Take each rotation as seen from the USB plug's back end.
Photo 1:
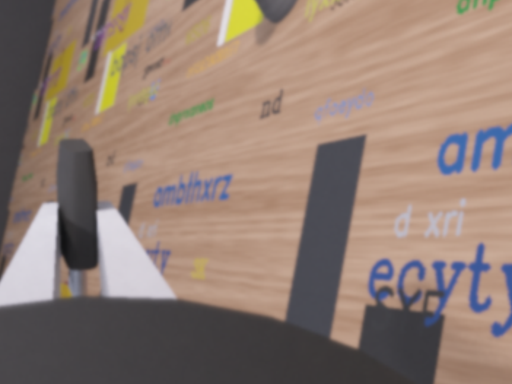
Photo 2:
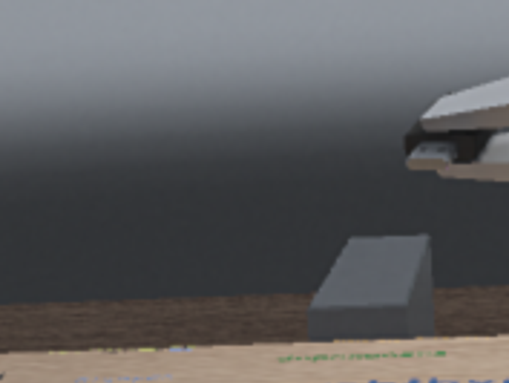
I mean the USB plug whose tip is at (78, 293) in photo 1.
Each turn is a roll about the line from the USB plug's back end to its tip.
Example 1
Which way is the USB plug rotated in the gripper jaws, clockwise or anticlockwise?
Anticlockwise
